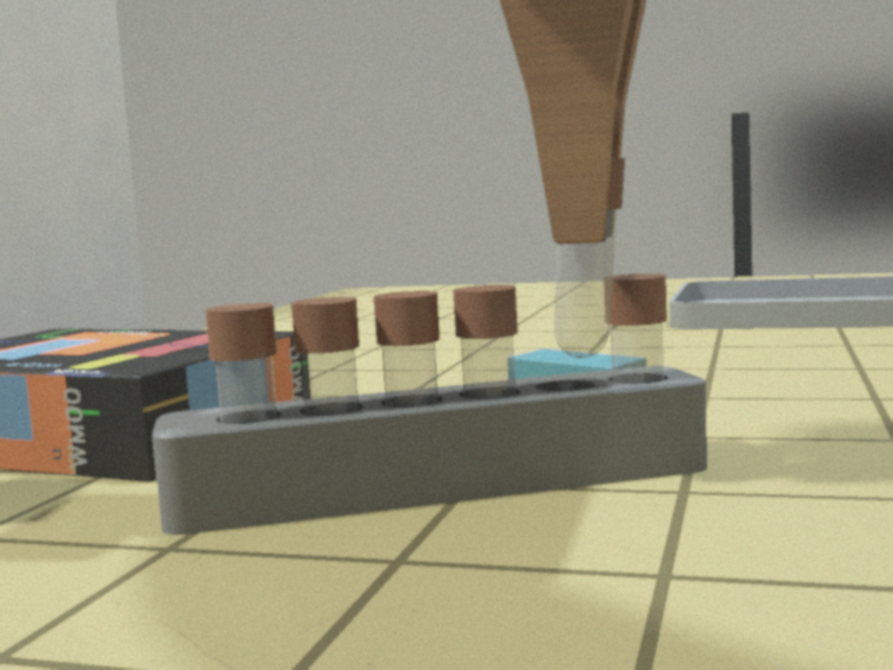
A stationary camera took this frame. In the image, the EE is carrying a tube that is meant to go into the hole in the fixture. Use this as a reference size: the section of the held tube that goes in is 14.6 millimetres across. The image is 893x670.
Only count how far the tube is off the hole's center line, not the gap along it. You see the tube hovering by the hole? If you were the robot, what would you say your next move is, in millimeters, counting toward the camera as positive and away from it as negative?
-16.1 mm

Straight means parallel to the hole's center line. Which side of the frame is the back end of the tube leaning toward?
Right

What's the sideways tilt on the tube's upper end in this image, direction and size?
Right, 5°

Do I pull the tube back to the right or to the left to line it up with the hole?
left

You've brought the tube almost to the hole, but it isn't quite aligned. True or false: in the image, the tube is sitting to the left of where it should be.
False
